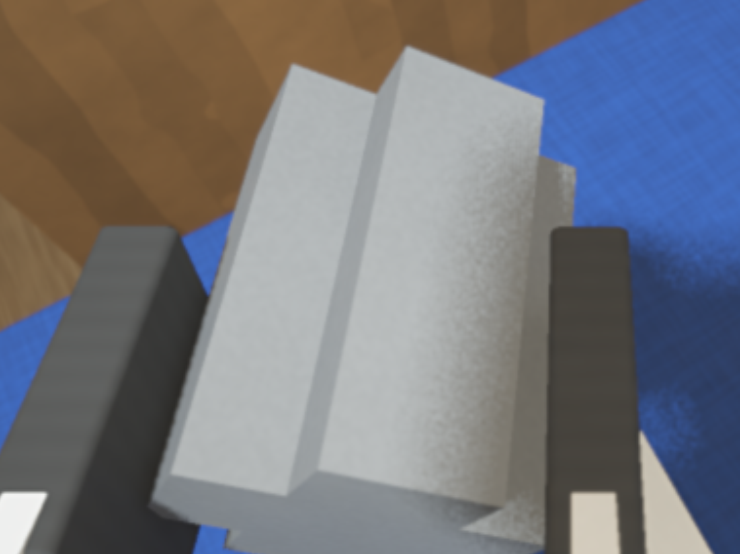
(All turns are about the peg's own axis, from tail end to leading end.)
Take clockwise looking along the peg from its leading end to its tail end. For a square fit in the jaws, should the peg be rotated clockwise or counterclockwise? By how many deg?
29 degrees clockwise
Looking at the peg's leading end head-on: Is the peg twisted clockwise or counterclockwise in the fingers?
Counterclockwise
